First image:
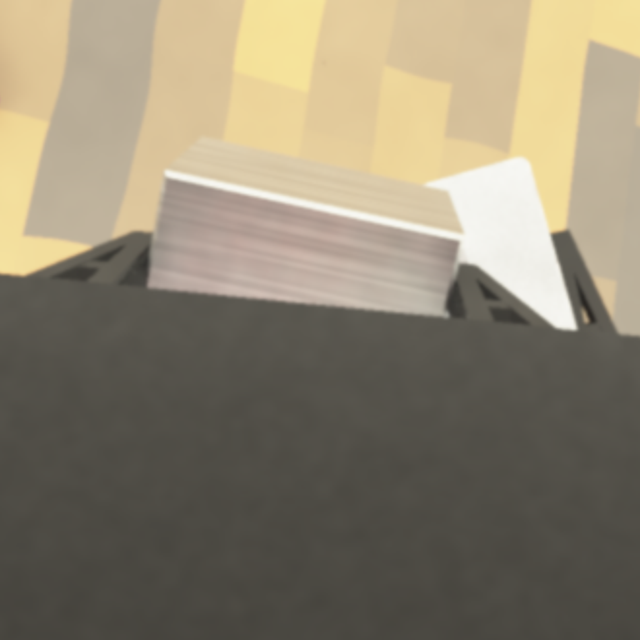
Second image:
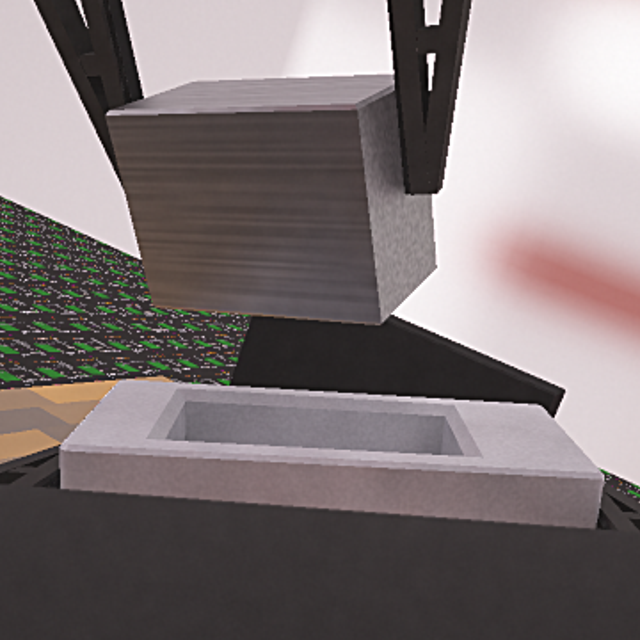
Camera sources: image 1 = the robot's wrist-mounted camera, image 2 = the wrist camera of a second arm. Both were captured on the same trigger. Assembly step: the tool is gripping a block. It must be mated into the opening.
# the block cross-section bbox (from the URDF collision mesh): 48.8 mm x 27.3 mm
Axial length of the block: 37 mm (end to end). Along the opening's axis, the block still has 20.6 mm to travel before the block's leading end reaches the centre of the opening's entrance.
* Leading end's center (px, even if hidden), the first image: (311,229)
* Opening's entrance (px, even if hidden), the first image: (352,310)
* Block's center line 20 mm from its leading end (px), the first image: (304,256)
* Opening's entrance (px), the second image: (317,419)
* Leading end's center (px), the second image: (296,290)
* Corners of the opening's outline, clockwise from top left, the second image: (186,391), (445,406), (469,453), (160,436)
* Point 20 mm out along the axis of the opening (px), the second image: (324,310)
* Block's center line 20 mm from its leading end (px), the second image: (279,187)
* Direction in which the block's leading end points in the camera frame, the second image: [0.10, 0.85, 0.51]
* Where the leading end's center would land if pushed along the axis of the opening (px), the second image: (291,391)
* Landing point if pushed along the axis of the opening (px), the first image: (304,231)
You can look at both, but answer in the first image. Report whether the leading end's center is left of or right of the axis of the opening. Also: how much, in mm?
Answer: Left, 11 mm
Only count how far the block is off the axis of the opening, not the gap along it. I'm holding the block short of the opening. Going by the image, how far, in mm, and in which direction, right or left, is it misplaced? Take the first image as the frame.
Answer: 11 mm, left
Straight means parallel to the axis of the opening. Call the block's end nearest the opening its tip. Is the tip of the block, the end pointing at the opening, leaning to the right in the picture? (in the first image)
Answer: Yes
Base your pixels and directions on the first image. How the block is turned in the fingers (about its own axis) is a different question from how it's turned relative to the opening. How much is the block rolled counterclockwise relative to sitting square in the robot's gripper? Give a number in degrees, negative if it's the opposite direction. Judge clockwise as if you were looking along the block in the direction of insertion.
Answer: -7
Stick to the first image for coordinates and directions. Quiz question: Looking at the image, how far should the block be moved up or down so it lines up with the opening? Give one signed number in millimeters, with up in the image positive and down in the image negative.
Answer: -17 mm
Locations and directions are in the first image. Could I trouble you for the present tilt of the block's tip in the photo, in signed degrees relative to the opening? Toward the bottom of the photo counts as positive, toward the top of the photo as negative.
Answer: -15°
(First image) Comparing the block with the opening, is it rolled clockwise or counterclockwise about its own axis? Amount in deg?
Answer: Clockwise, 28°
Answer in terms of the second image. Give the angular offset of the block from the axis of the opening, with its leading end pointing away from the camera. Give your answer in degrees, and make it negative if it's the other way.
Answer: 13
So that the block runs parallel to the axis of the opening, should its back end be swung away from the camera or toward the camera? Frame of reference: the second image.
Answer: Away
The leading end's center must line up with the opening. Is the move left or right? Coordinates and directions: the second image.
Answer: Right
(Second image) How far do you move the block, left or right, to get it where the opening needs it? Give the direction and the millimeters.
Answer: 5 mm right
